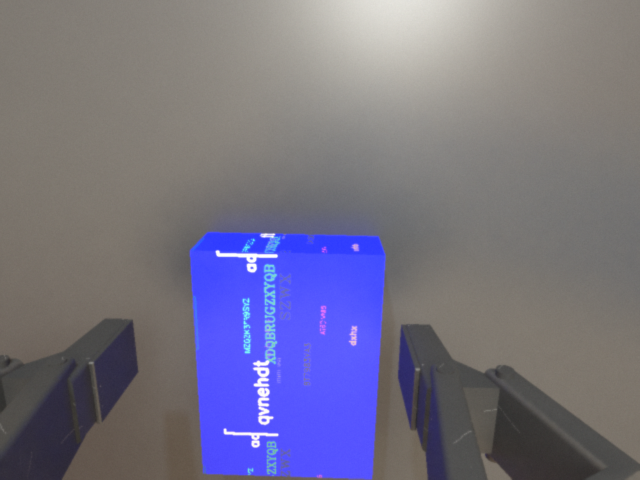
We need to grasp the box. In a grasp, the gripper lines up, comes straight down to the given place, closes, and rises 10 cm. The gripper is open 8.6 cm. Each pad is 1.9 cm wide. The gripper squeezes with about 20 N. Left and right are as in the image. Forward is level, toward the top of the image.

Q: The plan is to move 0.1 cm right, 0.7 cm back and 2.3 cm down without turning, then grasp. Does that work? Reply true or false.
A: true

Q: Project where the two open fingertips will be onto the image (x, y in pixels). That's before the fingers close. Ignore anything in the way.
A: (164, 332) and (392, 336)

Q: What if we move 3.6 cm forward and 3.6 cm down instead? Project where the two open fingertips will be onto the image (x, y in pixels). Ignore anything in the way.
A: (163, 214) and (390, 218)

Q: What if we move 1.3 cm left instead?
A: (97, 345) and (359, 350)
